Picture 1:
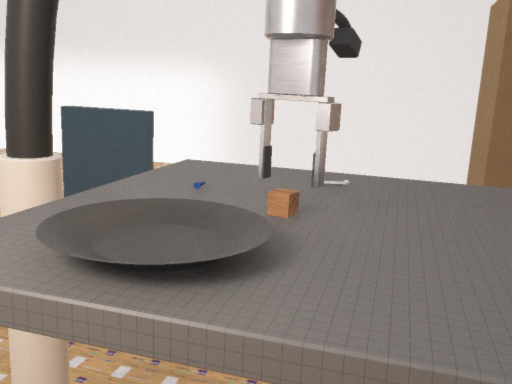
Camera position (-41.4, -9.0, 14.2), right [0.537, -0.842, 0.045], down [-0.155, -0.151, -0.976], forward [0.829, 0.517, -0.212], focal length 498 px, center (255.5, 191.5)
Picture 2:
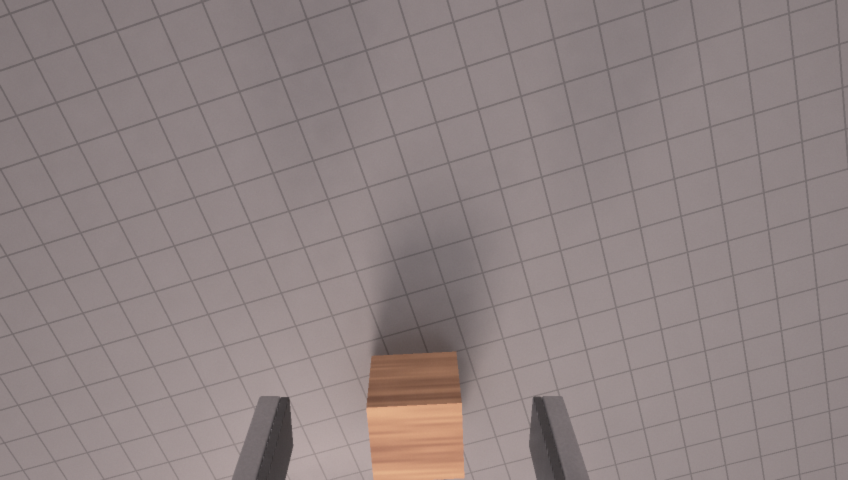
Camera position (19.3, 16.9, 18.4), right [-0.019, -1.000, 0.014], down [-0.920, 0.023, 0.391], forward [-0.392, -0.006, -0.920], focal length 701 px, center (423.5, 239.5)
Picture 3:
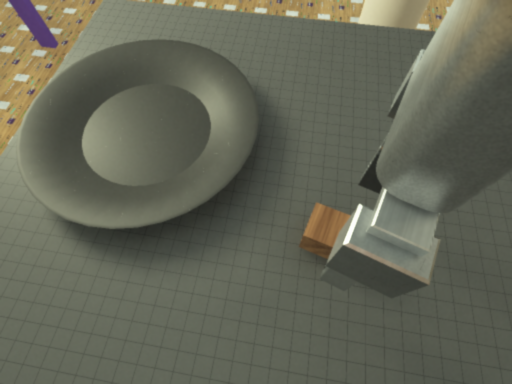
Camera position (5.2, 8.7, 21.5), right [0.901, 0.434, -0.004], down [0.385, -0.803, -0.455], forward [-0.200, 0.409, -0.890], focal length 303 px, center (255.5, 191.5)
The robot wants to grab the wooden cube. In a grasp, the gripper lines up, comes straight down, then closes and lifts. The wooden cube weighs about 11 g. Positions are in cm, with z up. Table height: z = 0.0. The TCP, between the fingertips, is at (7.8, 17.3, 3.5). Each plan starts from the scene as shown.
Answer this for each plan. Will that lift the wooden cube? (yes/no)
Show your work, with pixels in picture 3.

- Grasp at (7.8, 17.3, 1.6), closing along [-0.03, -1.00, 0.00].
Open fingertips: (329, 279) and (360, 202)
Their height above the table: 1.6 cm
Way in: clear.
The fingers overlap it by 1.0 cm from their tips.
Width at the pads: 2.5 cm
Once gripped, the pads press on it head-on.
Weight: about 11 g
Center of mass: (324, 232), 1.1 cm horizontally from the middle of where it's gripped
The pads can hold that.
Answer: yes

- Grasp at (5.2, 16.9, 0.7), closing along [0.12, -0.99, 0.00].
Open fingertips: (294, 271) and (316, 194)
Their height above the table: 0.7 cm
Way in: clear.
The fingers overlap it by 1.9 cm from their tips.
Width at the pads: 2.6 cm
Once gripped, the pads press on it head-on.
Weight: about 11 g
Center of mass: (324, 232), 1.1 cm horizontally from the middle of where it's gripped
The pads can hold that.
Answer: yes

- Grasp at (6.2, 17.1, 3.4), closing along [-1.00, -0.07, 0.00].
Open fingertips: (282, 204) and (375, 237)
Their height above the table: 3.4 cm
Way in: clear.
Between the pads: nothing. They close 0.8 cm short of it.
Answer: no

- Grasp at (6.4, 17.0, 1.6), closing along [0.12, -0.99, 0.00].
Open fingertips: (313, 275) and (334, 194)
Their height above the table: 1.6 cm
Way in: clear.
The fingers overlap it by 1.0 cm from their tips.
Width at the pads: 2.6 cm
Once gripped, the pads press on it head-on.
Weight: about 11 g
Center of mass: (324, 232), 0.0 cm horizontally from the middle of where it's gripped
The pads can hold that.
Answer: yes

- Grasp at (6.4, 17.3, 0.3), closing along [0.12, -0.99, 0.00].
Open fingertips: (312, 276) and (331, 199)
Their height above the table: 0.3 cm
Way in: clear.
The fingers overlap it by 2.3 cm from their tips.
Width at the pads: 2.6 cm
Once gripped, the pads press on it head-on.
Weight: about 11 g
Center of mass: (324, 232), 0.1 cm horizontally from the middle of where it's gripped
The pads can hold that.
Answer: yes
